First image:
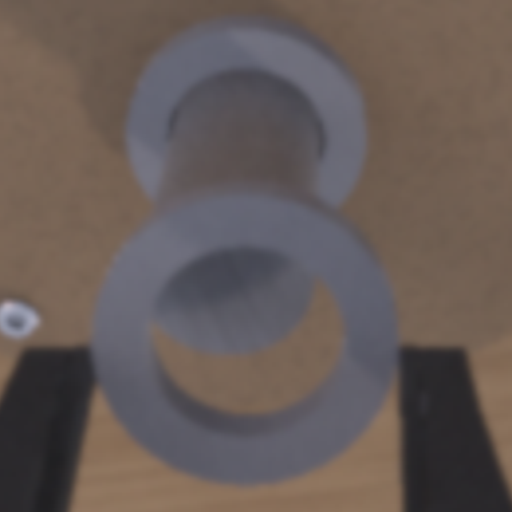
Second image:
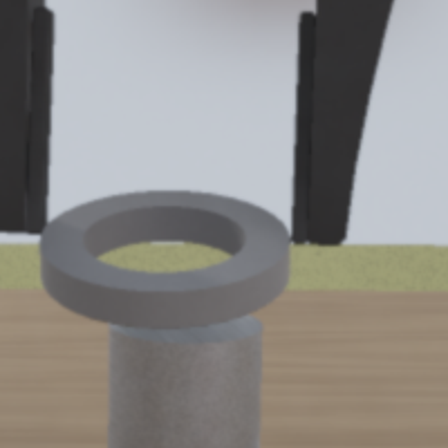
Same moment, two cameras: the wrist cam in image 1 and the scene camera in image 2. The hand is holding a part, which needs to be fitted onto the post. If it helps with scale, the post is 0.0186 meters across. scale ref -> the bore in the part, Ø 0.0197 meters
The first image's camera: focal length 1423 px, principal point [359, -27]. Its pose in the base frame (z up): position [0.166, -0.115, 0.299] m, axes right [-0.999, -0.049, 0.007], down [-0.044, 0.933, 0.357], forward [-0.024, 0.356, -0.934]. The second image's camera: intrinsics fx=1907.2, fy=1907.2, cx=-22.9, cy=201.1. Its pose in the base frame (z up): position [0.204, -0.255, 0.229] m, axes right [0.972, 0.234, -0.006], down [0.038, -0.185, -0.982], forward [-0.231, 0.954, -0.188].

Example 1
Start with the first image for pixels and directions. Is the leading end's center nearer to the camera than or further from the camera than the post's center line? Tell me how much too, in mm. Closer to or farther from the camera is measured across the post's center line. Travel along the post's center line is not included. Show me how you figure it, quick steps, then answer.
The first image: leading end at [248, 322], post at [226, 281]
The second image: leading end at [164, 274], post at [185, 323]
Let g be the gap along the axis, d the offset away from the first image's camera, and s the offset to the right in the first image
s ≈ 2.8 mm
In the first image it looks 3.8 mm out along the axis: 0.55 g + 0.83 d - 0.01 s = 3.8
In the second image it looks 5.9 mm out along the axis: 0.97 g + 0.24 d + 0.05 s = 5.9
Solving: g = 5.7 mm, d = 0.8 mm
=> 0.8 mm further

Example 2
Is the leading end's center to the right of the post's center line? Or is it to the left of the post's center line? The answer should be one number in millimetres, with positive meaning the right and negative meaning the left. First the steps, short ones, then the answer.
Leading end at [248, 322], post at [226, 281]
Gap along the axis ≈ 5.7 mm
Pushed straight on, it lands at [252, 291]
Its miss has a component of 27.0 px to the right
Scale that way ≈ 9.53 px/mm
Offset = 27.0 / 9.53 = 2.8 mm
=> +2.8

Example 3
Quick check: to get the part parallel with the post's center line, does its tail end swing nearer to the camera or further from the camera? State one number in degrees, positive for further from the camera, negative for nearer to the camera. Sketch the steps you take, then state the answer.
Leading end at [248, 322]
10 mm back along its center line: [241, 364]
If it were straight, that would be at [241, 384]
The difference has a component of 18.3 px nearer to the camera
At about 8.8 px/mm, that's 18.3 / 8.8 = 2.1 mm
Its tail end leans asin(2.1 / 10) = 12° that way, so its leading end points further from the camera
=> +12
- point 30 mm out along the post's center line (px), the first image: [197, 477]
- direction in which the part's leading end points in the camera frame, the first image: [-0.01, -0.15, 0.99]
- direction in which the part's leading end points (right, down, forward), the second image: [0.05, 0.92, 0.38]
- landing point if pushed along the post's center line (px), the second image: [164, 320]
